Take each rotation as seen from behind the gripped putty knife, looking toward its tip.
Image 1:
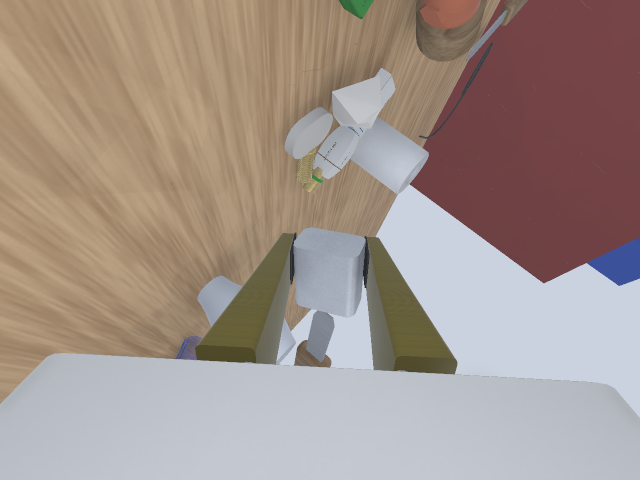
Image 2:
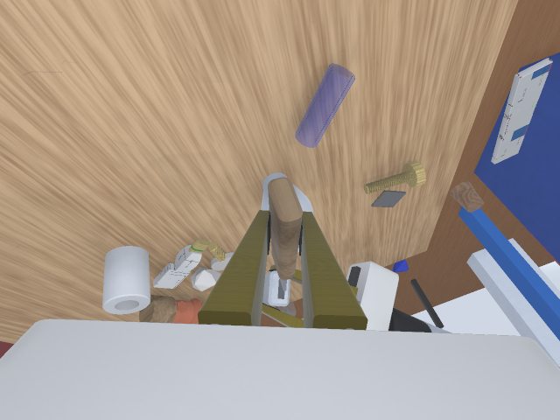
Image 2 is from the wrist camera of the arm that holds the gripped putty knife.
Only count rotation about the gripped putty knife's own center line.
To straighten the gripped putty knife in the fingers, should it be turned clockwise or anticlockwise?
clockwise

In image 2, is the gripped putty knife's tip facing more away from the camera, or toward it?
away
